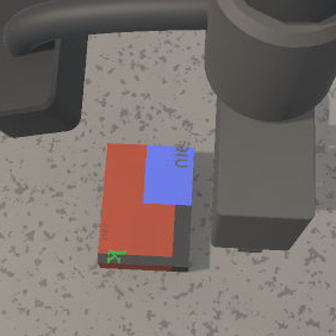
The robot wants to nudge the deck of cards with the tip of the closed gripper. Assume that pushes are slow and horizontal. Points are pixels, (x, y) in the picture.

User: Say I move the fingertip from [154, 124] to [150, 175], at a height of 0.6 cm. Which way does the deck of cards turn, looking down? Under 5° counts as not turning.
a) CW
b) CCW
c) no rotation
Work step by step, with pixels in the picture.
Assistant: In the picture, it goes mostly down.
The center of mass is at [147, 207].
The push's line passes through the center of mass.
Pushing down, through the center of mass, slides it with almost no turn.
Answer: c
